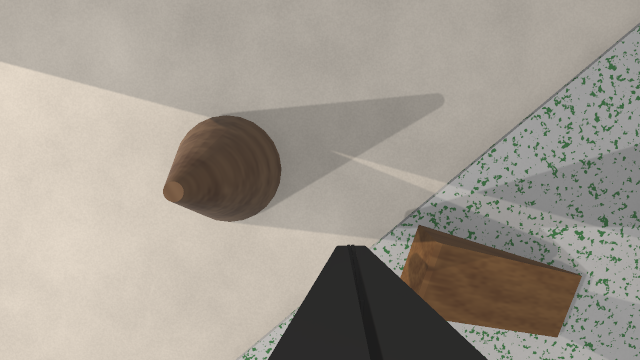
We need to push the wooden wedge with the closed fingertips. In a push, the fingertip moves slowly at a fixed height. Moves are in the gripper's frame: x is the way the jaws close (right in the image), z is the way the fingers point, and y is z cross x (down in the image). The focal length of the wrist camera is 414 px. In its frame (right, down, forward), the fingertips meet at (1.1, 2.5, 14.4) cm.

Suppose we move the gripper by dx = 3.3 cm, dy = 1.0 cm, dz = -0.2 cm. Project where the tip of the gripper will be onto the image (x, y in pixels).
(445, 279)

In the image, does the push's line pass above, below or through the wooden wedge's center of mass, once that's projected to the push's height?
Through it

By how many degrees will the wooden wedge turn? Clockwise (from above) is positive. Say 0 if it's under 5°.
0

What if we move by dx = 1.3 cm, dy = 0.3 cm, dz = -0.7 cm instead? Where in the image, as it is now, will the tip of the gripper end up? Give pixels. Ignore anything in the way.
(392, 269)

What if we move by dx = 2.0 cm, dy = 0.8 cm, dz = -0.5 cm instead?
(410, 278)
